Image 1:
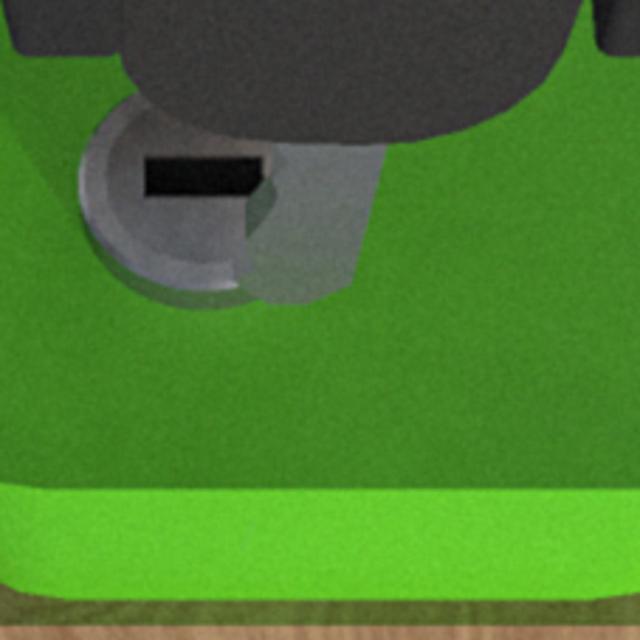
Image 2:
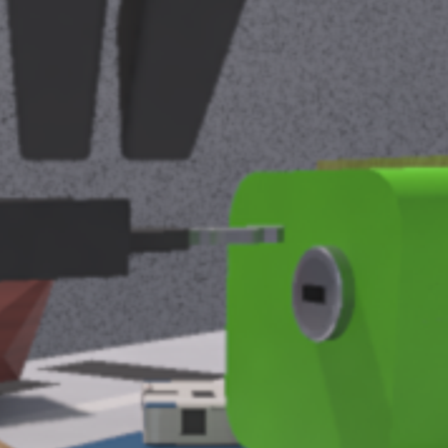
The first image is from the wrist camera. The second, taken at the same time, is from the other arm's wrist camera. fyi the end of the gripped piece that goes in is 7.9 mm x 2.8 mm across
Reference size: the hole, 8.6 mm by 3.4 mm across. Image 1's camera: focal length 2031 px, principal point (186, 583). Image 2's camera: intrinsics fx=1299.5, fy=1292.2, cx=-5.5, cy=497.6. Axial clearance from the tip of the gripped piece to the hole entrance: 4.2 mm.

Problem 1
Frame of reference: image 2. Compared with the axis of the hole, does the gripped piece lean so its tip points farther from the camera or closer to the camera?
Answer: Closer

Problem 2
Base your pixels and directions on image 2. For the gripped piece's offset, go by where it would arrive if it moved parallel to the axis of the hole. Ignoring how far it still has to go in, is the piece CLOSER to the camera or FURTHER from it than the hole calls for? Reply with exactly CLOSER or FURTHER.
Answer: FURTHER

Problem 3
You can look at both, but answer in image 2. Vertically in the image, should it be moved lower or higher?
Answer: Lower

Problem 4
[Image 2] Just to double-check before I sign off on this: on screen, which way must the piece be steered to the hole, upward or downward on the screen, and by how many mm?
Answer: Downward, 11.4 mm
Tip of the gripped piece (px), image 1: (286, 286)
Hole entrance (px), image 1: (203, 176)
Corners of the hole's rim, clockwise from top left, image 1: (143, 156), (264, 156), (264, 198), (143, 198)
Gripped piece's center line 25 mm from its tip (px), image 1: (329, 69)
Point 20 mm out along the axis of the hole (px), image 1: (206, 5)
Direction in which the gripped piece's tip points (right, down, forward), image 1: [-0.05, 0.35, 0.94]
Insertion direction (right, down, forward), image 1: [0.00, 0.34, 0.94]
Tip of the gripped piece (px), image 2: (282, 234)
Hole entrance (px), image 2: (314, 294)
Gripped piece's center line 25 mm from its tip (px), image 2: (157, 238)
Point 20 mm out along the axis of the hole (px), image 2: (217, 298)
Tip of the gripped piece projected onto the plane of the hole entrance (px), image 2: (301, 233)
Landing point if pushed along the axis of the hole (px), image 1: (283, 315)

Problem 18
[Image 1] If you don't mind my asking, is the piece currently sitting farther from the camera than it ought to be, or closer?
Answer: closer

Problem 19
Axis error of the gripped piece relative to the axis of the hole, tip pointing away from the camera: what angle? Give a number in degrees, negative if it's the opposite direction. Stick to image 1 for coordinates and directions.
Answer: -0.6
